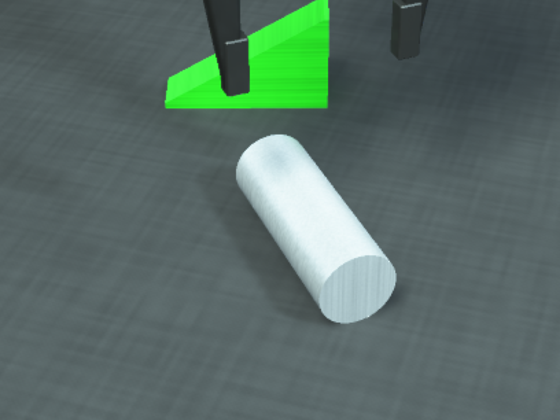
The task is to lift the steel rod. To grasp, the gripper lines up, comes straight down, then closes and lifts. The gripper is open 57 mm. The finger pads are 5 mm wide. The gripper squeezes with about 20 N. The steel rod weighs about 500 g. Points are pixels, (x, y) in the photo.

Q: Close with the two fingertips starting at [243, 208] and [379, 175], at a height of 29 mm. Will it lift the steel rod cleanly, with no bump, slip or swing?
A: No.
